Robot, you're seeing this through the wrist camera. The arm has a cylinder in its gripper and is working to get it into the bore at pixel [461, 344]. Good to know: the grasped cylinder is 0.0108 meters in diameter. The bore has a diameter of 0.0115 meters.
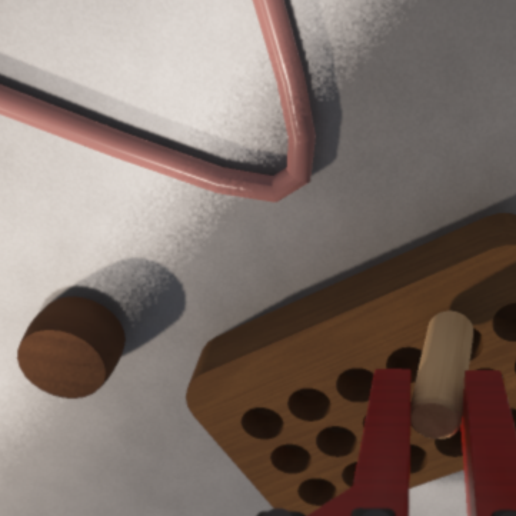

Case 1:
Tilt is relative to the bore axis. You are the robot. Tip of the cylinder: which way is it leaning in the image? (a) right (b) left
a

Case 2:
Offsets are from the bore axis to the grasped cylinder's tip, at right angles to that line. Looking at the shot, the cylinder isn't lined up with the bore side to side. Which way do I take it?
Right

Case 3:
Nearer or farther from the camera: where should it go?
farther
